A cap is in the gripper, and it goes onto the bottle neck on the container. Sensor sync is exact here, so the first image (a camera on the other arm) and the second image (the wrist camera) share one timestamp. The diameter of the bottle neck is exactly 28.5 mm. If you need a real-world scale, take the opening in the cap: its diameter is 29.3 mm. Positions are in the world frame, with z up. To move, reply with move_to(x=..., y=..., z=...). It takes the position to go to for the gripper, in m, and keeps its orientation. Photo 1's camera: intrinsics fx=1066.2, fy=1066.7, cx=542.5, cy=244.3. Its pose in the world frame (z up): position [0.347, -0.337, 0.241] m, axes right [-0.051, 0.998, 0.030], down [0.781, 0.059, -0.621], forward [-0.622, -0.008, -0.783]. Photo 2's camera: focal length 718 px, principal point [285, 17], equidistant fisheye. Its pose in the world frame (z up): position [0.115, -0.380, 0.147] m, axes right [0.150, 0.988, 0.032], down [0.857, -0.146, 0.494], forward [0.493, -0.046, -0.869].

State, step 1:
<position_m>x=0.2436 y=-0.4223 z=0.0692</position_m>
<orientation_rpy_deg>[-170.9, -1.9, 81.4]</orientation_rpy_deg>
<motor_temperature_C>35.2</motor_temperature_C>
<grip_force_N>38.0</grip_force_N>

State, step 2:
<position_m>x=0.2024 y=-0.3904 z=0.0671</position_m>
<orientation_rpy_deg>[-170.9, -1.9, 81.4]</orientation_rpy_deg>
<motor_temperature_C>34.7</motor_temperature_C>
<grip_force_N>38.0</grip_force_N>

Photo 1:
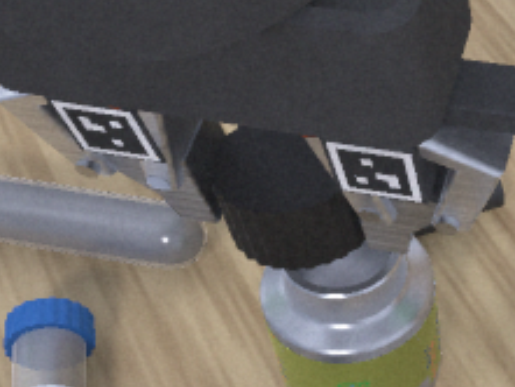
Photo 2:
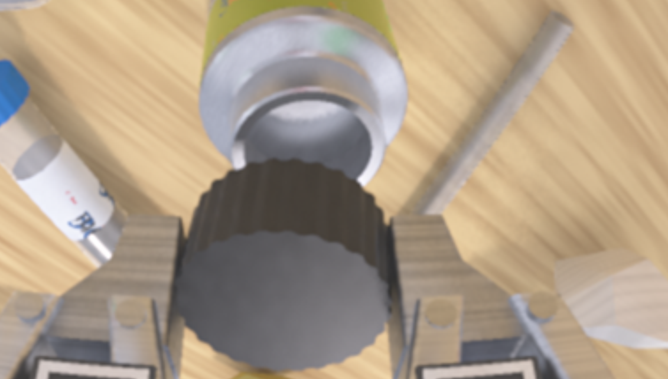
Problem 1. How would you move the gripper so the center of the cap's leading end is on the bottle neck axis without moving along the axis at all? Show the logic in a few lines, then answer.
Now at x=0.2024 y=-0.3904 z=0.0671
Move by x=-0.0039 y=0.0046 z=0.0000
x: 0.2024 - 0.0039 = 0.1985
y: -0.3904 + 0.0046 = -0.3858
z: 0.0671 + 0.0000 = 0.0671
Answer: move_to(x=0.1985, y=-0.3858, z=0.0671)
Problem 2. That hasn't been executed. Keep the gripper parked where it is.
move_to(x=0.2024, y=-0.3904, z=0.0671)
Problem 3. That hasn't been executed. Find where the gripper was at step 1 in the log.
x=0.2436 y=-0.4223 z=0.0692
